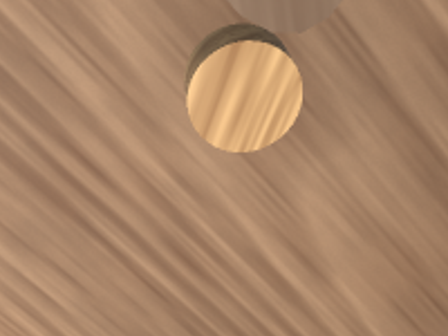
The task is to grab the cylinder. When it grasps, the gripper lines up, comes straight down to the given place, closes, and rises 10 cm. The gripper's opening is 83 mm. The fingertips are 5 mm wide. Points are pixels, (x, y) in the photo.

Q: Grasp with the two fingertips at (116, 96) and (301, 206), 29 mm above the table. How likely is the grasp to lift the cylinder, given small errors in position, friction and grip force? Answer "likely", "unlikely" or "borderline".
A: unlikely
